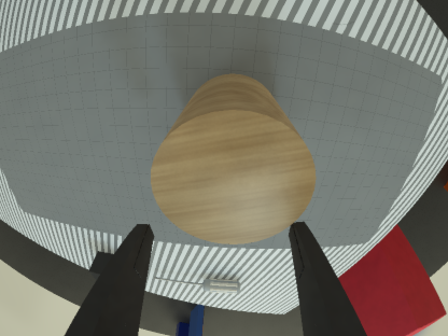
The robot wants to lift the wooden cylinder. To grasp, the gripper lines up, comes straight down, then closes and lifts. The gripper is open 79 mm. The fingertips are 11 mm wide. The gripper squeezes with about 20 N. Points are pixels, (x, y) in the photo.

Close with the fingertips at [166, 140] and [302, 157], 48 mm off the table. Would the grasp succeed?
Yes.
